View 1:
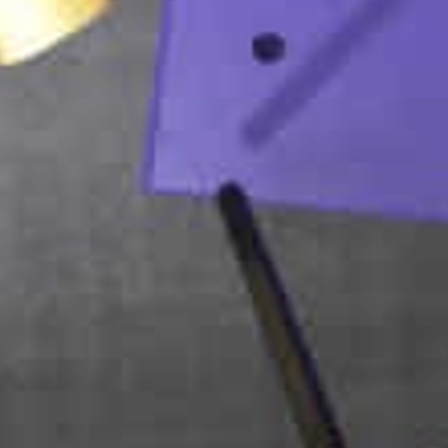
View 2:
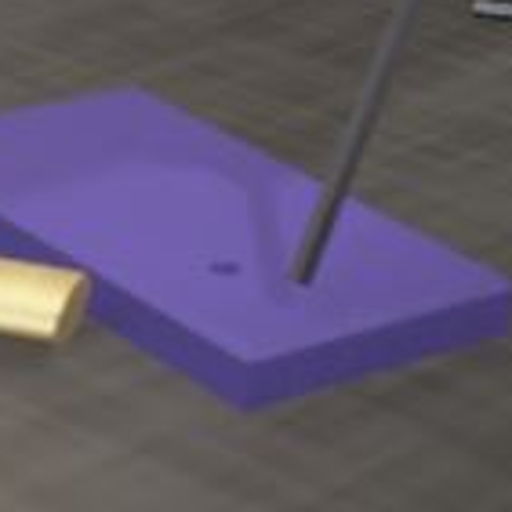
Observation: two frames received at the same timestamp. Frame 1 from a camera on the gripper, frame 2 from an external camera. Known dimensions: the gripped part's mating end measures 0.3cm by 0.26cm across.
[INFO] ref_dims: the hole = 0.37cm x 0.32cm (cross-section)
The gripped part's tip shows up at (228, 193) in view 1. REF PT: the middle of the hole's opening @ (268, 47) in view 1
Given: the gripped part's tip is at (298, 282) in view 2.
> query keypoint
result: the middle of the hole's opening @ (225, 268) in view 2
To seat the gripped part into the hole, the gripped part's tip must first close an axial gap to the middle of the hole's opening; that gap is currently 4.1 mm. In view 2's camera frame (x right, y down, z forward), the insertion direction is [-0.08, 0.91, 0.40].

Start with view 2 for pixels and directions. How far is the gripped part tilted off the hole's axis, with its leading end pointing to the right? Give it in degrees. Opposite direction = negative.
-16.0

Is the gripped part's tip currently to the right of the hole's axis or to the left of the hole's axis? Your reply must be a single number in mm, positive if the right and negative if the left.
+7.9

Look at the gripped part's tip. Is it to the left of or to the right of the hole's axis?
right

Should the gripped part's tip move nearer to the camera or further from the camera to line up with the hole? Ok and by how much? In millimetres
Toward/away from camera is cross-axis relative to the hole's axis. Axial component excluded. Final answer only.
further, 11.3 mm

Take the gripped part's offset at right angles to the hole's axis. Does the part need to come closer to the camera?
No.

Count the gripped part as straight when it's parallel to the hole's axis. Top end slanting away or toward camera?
away

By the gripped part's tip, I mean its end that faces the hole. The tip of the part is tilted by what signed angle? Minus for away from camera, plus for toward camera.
+14.5°

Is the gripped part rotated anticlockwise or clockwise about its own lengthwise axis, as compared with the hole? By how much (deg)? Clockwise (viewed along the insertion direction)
Can't tell exactly from this view: probably between 9.0 deg clockwise and 24.0 deg anticlockwise. I'd look again from closer, or from another side.
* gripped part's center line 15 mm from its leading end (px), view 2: (351, 149)
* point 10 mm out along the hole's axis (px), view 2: (232, 183)
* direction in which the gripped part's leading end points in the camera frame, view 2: [-0.36, 0.92, 0.15]
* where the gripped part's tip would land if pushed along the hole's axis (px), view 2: (294, 318)
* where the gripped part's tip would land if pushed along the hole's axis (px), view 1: (234, 170)

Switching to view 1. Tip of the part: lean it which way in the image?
Right

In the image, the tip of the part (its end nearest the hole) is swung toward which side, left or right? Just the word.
left
